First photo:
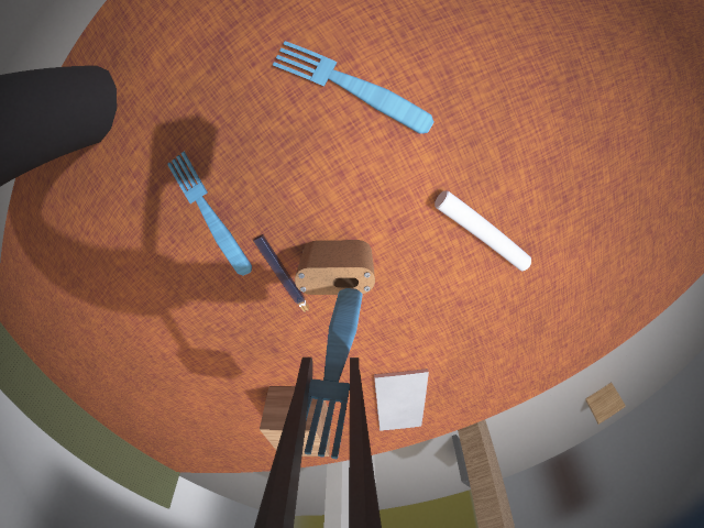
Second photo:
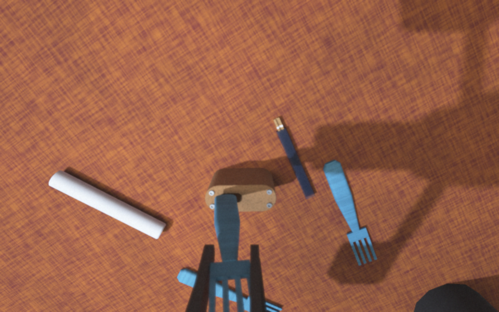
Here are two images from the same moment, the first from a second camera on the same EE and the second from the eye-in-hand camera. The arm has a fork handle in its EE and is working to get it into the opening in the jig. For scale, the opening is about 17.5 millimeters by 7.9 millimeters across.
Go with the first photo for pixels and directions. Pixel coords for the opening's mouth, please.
(345, 282)
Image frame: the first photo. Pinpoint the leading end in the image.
(351, 290)
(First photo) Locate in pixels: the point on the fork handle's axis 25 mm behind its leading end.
(345, 315)
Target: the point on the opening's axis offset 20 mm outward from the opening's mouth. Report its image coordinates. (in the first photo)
(345, 301)
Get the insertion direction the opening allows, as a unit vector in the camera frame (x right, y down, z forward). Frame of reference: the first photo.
[0.00, -0.51, 0.86]
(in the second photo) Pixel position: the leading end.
(225, 196)
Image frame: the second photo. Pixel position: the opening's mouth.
(230, 198)
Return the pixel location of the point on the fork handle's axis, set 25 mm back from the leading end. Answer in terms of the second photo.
(226, 212)
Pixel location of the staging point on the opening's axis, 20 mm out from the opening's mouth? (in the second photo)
(228, 210)
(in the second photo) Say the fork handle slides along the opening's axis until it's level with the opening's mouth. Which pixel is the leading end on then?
(225, 194)
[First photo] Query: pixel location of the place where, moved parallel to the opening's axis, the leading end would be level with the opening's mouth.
(351, 286)
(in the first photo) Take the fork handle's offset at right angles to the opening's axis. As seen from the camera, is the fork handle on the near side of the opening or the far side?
far
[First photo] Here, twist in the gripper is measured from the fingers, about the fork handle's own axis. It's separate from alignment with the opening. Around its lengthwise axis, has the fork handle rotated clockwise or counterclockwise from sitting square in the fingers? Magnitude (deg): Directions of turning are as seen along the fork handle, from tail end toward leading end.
0°
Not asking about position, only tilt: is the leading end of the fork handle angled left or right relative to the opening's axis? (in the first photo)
Right
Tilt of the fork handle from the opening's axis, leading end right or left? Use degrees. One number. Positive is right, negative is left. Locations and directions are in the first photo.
7
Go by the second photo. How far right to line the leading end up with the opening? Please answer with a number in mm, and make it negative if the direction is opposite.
4
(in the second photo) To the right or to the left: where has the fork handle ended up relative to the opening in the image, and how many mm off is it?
To the left, 4 mm
